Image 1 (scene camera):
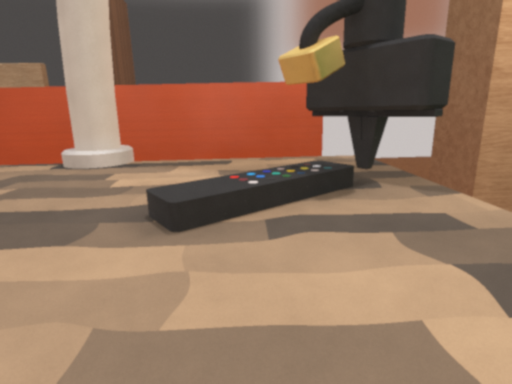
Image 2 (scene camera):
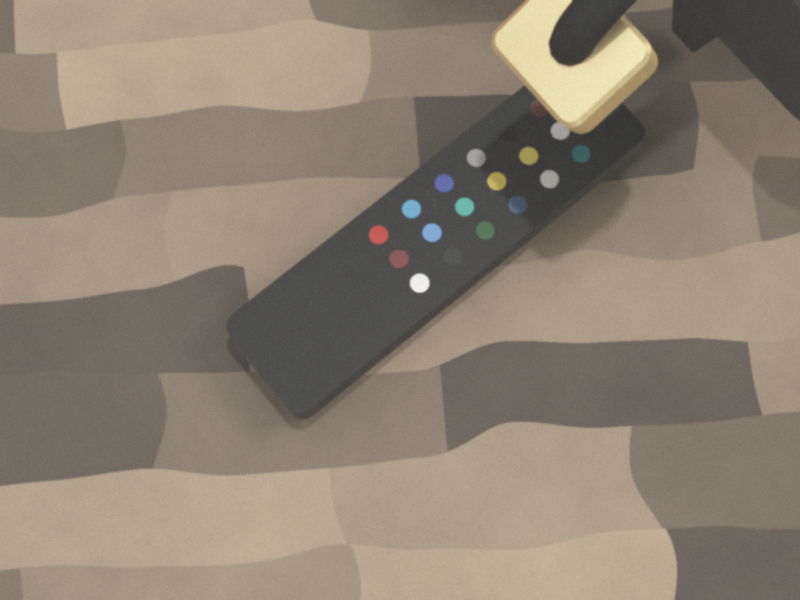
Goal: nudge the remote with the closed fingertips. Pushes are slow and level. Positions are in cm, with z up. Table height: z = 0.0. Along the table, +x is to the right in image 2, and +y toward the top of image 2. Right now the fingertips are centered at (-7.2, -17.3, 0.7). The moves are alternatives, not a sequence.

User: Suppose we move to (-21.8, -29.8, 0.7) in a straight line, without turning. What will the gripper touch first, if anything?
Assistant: The remote

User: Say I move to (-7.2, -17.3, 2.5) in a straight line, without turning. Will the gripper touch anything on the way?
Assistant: No

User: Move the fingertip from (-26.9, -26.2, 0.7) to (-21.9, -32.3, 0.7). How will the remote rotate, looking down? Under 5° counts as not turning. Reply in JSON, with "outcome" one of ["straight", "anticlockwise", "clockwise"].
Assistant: {"outcome": "anticlockwise"}

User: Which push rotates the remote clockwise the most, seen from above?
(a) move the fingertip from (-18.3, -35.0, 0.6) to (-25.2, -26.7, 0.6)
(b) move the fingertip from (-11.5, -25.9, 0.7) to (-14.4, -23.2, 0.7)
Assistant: (a)

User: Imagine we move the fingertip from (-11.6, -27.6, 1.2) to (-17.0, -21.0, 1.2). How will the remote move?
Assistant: It slides, and turns counterclockwise by about 35° (seen from above).

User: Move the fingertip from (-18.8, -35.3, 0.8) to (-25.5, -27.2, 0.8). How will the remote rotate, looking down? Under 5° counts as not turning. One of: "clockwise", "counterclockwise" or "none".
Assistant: clockwise

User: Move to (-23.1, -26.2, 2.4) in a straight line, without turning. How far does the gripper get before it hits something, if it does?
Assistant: About 4.2 cm

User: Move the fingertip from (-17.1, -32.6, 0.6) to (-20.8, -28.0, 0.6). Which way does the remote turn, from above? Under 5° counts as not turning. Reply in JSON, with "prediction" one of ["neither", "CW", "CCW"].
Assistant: {"prediction": "CW"}

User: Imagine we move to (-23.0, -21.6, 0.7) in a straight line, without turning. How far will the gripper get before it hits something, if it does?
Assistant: About 4.3 cm

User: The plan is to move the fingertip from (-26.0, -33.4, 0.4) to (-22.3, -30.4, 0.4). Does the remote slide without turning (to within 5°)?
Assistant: Yes

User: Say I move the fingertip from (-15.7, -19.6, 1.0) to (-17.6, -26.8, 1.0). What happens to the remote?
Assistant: It slides, and turns clockwise by about 10° (seen from above).

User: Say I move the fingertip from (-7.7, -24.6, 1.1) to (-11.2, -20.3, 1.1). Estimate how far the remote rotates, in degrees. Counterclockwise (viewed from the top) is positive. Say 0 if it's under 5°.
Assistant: 15
